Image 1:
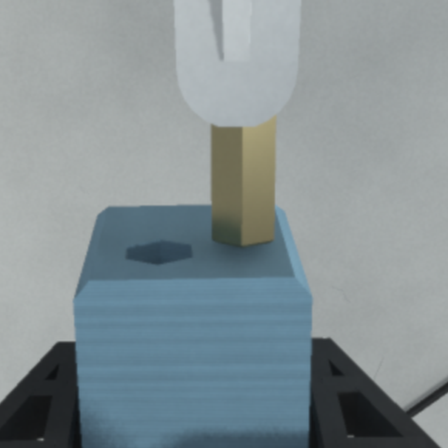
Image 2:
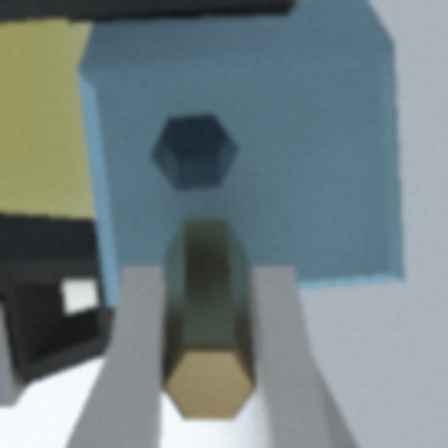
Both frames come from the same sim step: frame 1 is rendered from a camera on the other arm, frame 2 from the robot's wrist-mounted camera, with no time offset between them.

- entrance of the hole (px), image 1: [158, 251]
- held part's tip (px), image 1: [243, 237]
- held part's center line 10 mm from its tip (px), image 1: [243, 166]
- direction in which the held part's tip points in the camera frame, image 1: [0.03, 0.93, 0.36]
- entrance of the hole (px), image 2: [194, 152]
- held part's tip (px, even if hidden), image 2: [205, 250]
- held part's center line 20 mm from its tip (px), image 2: [207, 325]
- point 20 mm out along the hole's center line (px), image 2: [194, 215]
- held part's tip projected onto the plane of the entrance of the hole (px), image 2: [205, 245]
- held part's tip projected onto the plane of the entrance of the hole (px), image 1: [243, 249]

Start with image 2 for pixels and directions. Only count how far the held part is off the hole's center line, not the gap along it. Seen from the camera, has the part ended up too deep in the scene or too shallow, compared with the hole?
Too deep

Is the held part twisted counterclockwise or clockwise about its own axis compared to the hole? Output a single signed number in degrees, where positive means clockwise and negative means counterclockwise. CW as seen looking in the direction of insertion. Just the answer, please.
5

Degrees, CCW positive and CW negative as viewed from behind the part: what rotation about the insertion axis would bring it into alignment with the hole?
5°

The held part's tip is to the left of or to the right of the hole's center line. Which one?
right

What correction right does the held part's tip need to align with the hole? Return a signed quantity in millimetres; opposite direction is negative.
-1.1
